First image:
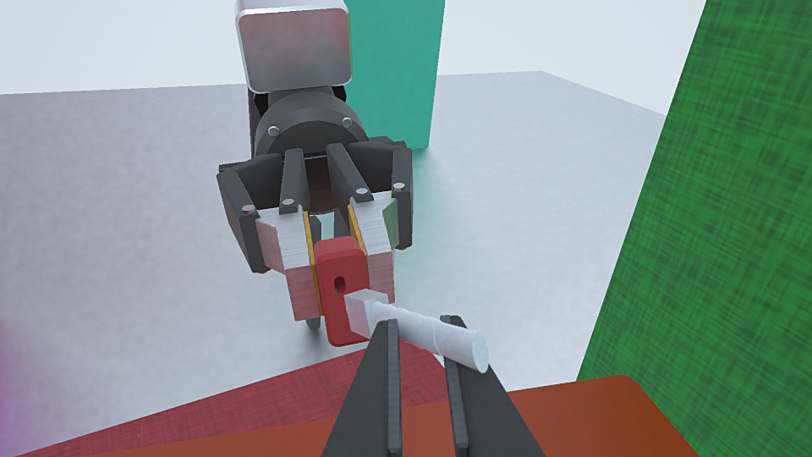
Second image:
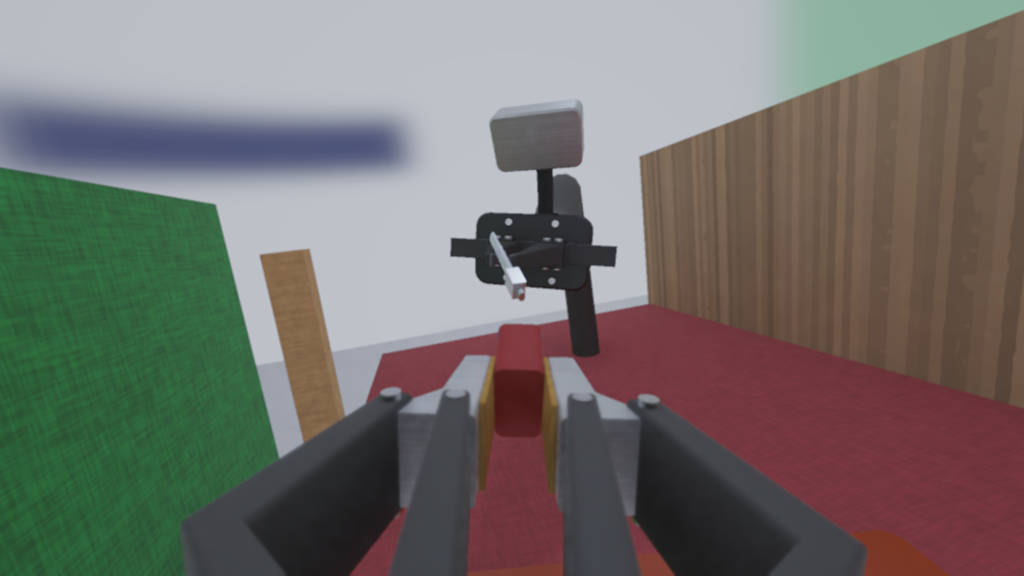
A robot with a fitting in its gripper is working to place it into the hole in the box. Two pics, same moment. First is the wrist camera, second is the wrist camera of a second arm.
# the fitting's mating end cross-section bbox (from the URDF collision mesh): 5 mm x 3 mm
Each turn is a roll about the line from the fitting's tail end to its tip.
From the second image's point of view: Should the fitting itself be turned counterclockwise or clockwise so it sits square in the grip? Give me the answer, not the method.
Counterclockwise
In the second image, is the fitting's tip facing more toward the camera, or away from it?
Toward
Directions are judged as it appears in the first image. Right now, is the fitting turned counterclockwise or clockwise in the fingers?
Counterclockwise
